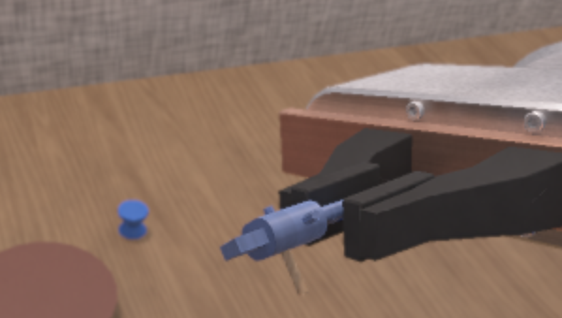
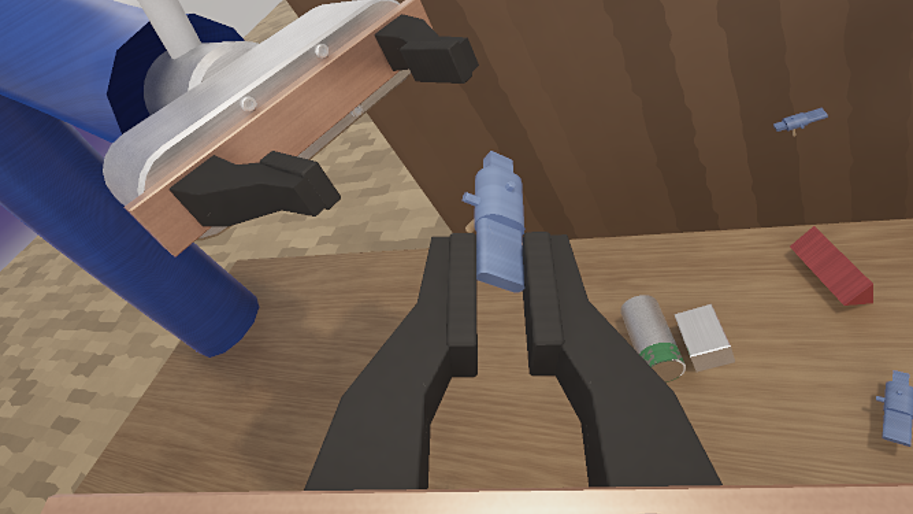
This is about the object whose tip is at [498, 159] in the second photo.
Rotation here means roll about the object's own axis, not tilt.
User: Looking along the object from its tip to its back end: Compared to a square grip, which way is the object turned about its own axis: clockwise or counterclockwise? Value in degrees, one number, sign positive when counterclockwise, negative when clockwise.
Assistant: 31
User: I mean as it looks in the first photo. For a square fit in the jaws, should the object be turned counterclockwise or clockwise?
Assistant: Clockwise
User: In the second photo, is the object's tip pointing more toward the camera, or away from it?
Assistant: Away
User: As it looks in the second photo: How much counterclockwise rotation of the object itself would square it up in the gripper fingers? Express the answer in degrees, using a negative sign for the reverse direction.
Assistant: 31
